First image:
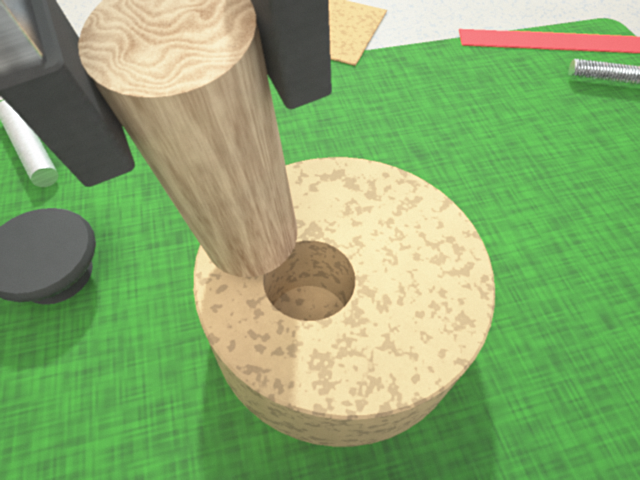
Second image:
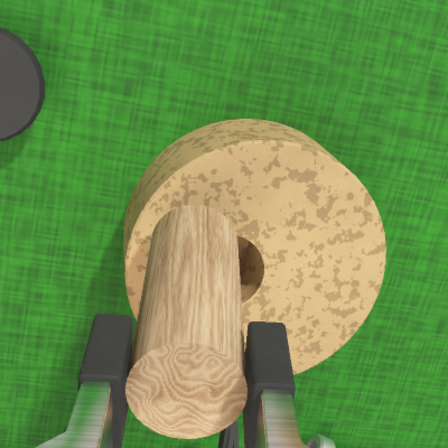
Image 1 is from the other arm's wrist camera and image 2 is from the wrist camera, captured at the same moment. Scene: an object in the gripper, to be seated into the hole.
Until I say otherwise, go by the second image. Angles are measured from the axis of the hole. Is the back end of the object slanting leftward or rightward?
It slants leftward.
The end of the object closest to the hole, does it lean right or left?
It leans right.
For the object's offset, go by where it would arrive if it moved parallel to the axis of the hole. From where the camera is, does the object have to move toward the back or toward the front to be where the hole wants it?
back
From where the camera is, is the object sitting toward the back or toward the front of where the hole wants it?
front
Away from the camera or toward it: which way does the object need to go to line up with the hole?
away
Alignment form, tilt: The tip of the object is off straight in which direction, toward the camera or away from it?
The tip is off straight by 3.5° toward the camera.
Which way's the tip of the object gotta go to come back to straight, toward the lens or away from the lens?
Away
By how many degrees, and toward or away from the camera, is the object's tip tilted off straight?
3.5 degrees, toward the camera.
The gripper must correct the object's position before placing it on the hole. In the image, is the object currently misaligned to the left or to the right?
To the left
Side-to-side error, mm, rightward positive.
-7.2 mm
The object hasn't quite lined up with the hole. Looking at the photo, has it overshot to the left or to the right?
It has overshot to the left.
